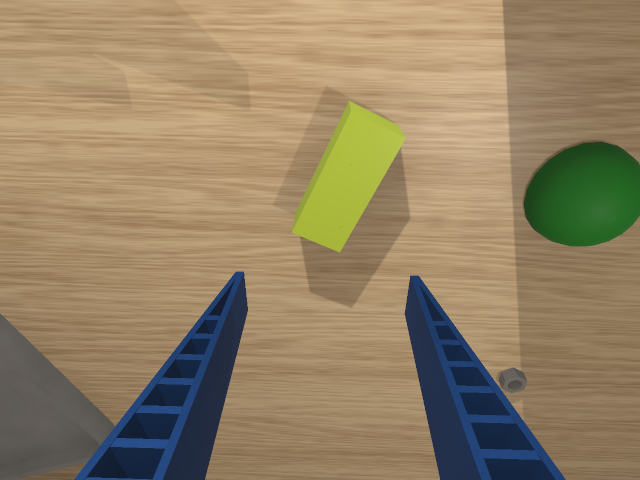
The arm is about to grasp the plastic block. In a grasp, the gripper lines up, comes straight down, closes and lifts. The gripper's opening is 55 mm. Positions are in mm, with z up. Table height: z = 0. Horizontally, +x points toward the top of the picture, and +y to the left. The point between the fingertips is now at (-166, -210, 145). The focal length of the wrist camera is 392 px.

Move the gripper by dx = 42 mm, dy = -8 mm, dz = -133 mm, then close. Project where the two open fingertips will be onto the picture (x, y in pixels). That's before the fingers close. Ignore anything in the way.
(296, 94) and (390, 95)

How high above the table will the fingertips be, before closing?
11 mm

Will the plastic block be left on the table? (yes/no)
yes

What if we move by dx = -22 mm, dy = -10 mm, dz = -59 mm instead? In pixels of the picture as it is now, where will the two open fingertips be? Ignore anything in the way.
(292, 253) and (403, 256)

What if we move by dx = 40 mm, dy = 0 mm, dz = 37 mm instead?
(195, 247) and (458, 253)

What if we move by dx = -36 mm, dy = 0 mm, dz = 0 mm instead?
(254, 364) and (397, 368)

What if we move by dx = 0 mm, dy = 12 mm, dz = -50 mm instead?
(241, 223) and (362, 225)
